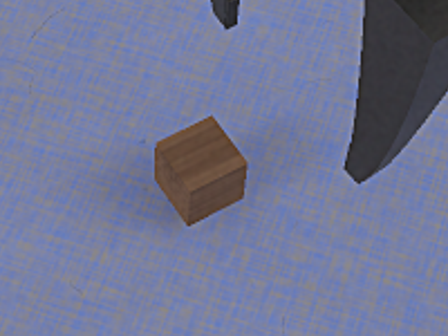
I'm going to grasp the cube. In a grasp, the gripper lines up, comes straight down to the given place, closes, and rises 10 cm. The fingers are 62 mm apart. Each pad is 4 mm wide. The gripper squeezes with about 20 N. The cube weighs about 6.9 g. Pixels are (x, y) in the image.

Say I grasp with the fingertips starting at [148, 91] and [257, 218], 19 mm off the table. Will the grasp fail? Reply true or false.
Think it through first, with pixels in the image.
Way in: clear.
The fingers overlap it by 3 mm from their tips.
Width at the pads: 22 mm
Once gripped, the pads press on it head-on.
Weight: about 6.9 g
Center of mass: [199, 171], 1 mm horizontally from the middle of where it's gripped
The pads can hold that.
Answer: false
